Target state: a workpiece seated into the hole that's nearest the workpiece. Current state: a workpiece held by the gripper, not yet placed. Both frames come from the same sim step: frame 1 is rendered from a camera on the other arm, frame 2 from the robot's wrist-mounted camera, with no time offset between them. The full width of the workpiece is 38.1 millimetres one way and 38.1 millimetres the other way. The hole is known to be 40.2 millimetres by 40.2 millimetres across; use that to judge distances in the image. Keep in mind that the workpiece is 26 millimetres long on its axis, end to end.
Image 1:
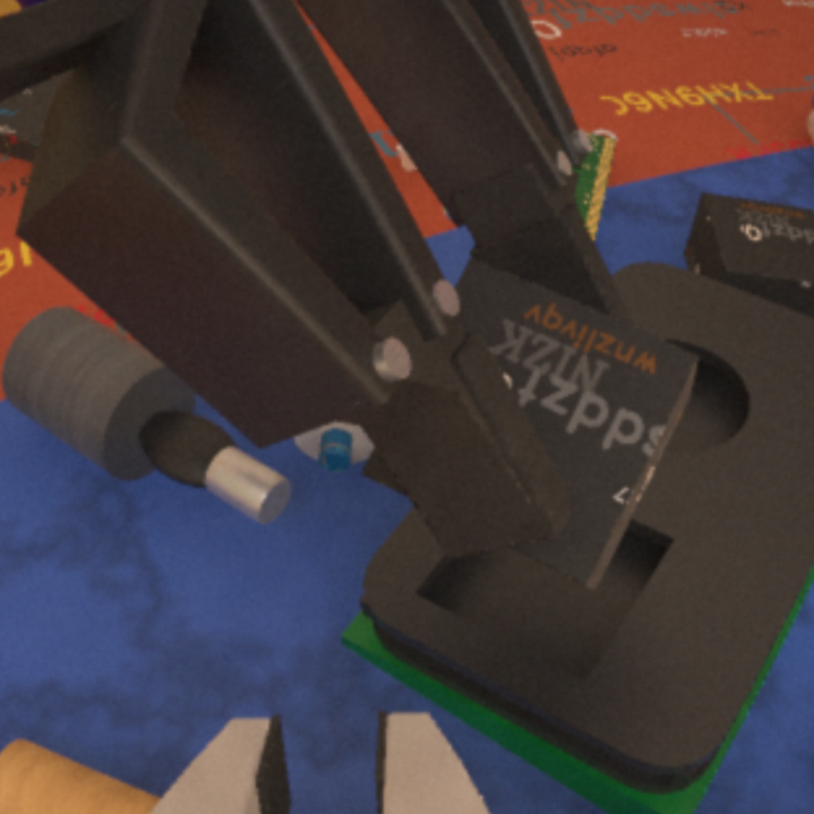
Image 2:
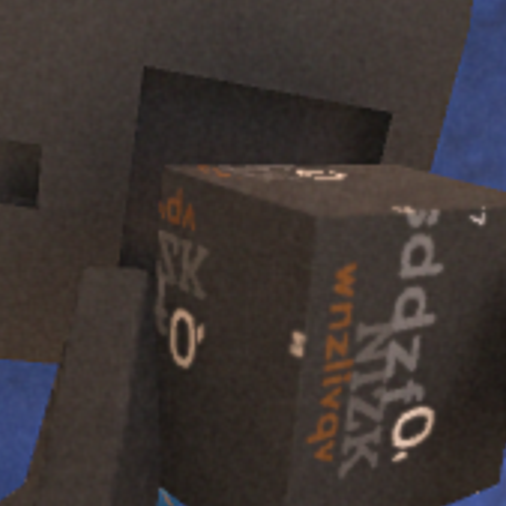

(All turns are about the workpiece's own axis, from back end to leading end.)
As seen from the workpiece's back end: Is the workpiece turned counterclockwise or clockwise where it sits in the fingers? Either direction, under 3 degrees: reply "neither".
clockwise

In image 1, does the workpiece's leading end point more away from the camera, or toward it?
away

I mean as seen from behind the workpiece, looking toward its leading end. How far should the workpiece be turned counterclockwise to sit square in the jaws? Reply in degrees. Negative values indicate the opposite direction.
10

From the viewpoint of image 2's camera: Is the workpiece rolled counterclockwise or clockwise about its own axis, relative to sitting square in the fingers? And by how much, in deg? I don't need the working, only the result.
clockwise, 10 degrees
